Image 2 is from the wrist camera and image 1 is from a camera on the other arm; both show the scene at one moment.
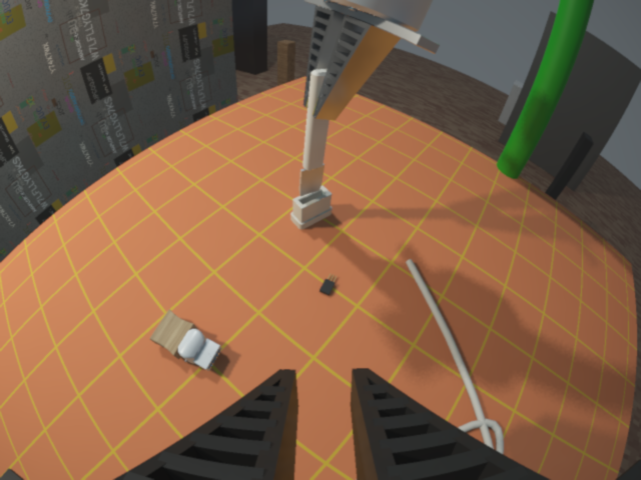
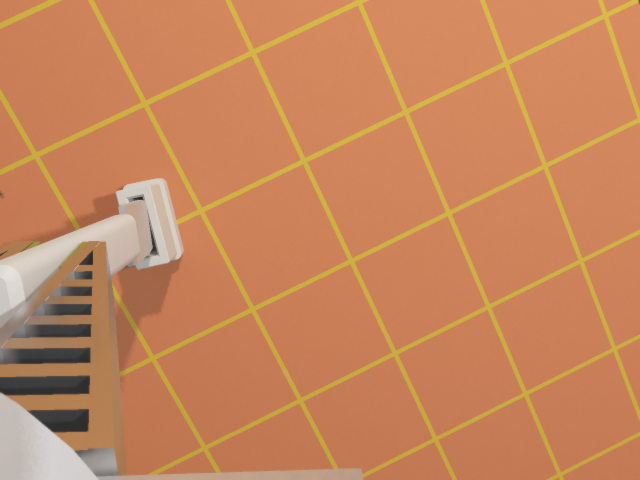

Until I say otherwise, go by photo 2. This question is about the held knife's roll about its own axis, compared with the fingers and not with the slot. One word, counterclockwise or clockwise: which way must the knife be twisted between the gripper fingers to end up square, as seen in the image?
clockwise
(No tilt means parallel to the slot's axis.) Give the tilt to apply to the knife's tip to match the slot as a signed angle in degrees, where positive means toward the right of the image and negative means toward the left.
-2°
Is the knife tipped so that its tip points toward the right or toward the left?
Its tip points toward the right.
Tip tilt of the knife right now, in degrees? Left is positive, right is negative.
-2°
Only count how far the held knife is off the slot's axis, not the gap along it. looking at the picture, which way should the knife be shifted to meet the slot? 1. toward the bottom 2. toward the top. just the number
1
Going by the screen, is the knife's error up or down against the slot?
The error is up on the screen.
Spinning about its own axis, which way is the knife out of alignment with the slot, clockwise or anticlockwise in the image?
It's out clockwise.
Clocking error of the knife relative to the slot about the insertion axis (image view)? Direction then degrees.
CW 7 deg
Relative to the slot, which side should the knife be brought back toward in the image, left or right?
Left
